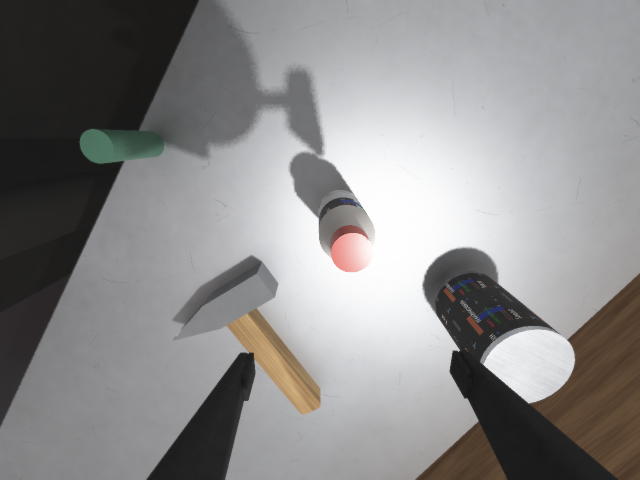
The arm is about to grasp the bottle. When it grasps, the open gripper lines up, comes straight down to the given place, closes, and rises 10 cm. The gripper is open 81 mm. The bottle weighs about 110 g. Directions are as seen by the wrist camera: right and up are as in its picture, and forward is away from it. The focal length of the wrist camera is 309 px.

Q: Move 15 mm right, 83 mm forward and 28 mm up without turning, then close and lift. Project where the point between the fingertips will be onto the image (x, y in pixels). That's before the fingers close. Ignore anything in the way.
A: [361, 272]

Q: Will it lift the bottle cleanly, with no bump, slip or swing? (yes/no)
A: no
